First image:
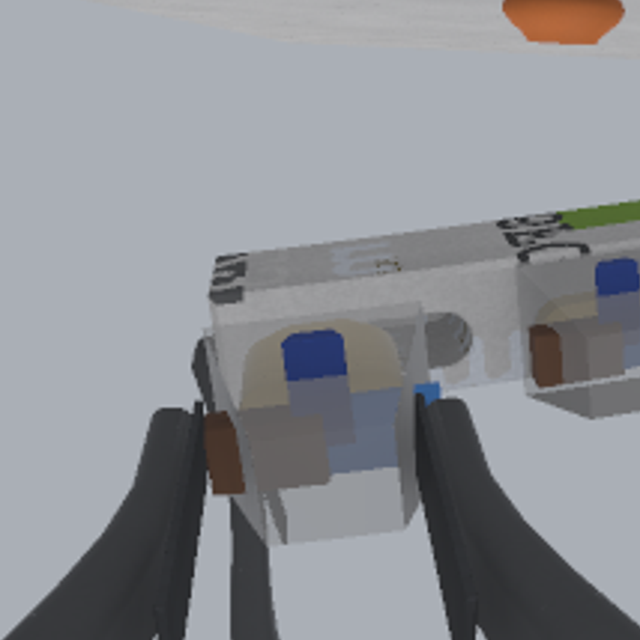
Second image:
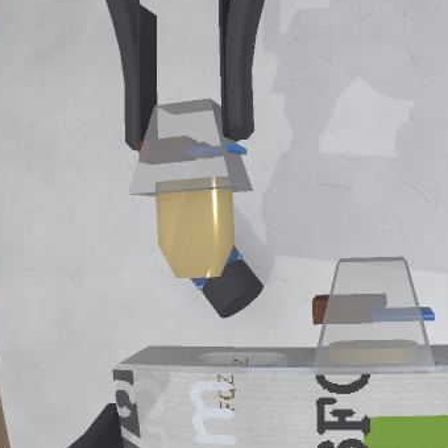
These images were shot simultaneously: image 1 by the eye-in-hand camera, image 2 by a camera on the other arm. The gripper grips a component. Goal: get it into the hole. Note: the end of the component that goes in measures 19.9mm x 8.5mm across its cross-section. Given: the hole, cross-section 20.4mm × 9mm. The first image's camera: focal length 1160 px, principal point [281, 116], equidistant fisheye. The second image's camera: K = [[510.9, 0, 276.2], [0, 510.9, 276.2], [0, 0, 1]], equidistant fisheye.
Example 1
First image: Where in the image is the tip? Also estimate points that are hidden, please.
[319, 338]
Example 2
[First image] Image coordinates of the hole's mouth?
[407, 346]
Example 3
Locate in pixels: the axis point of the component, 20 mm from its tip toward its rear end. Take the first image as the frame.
[323, 397]
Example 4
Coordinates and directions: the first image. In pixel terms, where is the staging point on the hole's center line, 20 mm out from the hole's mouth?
[420, 398]
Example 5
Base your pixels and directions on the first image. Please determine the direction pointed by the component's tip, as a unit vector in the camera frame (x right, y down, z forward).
[0.01, -0.17, 0.99]
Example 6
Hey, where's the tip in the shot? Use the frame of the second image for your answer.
[198, 276]
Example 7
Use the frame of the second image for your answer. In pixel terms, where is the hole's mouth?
[240, 357]
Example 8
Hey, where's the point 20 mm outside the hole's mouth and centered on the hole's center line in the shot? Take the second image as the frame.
[235, 271]
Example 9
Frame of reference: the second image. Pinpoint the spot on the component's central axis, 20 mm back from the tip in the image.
[193, 196]
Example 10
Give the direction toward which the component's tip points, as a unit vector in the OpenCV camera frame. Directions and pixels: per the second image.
[0.05, 0.99, 0.10]
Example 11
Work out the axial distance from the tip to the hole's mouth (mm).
18
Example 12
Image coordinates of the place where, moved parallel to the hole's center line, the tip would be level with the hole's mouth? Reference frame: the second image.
[202, 346]
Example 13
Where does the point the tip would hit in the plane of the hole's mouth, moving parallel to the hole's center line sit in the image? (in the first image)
[316, 295]
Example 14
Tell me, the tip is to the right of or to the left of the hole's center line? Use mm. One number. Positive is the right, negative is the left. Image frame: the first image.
-12
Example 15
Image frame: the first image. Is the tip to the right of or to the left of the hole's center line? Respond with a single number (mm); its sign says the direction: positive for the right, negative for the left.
-12
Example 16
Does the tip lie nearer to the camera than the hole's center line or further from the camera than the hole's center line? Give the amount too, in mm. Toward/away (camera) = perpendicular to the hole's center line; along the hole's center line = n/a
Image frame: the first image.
11 mm nearer
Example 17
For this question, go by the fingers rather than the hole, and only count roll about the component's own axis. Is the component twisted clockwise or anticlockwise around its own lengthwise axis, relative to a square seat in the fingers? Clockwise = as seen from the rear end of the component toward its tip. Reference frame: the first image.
anticlockwise
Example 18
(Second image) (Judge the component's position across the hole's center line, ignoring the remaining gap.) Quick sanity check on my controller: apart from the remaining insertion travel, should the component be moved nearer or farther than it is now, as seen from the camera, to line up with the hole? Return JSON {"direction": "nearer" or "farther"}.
{"direction": "nearer"}
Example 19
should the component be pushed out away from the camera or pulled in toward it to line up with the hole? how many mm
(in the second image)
pulled in toward the camera, 13 mm
